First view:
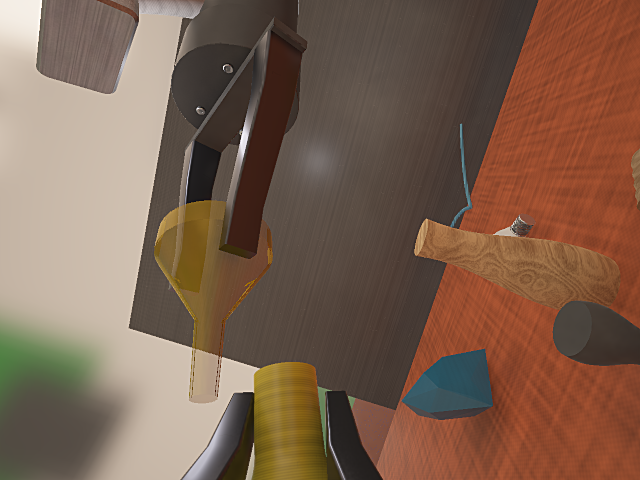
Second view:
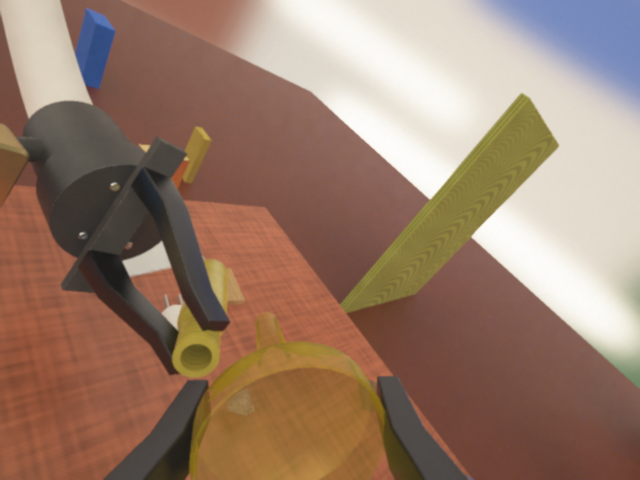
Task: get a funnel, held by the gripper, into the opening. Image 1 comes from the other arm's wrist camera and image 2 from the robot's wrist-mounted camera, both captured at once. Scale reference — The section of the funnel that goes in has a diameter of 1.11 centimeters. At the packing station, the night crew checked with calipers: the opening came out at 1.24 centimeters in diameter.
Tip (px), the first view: (203, 399)
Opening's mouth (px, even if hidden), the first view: (284, 373)
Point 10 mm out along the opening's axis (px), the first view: (282, 341)
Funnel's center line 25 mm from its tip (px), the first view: (209, 327)
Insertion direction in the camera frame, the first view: [0.12, 0.77, -0.62]
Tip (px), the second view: (265, 321)
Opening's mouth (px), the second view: (196, 357)
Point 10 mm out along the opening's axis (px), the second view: (193, 372)
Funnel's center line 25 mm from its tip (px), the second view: (273, 355)
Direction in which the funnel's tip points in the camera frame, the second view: [-0.24, -0.26, 0.94]
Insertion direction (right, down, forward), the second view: [-0.23, -0.24, 0.94]
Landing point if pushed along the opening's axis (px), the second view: (265, 321)
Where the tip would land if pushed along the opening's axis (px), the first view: (203, 399)
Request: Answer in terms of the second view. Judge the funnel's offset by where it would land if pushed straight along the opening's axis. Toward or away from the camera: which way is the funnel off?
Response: Toward the camera
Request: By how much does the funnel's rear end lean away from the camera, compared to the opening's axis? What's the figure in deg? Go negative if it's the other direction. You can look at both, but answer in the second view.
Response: 1
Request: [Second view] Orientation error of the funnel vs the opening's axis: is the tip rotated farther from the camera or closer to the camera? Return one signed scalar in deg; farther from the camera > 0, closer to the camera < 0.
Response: -1
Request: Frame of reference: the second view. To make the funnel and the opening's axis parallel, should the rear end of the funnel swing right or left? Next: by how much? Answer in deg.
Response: 1° left
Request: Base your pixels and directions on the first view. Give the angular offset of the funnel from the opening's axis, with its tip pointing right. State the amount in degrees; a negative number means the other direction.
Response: -1
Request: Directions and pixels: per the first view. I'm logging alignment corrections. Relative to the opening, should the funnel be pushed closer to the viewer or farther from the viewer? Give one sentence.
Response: It should be pushed closer to the viewer.
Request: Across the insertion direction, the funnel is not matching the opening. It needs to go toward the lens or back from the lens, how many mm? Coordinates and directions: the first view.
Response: Toward the lens, 19.4 mm.
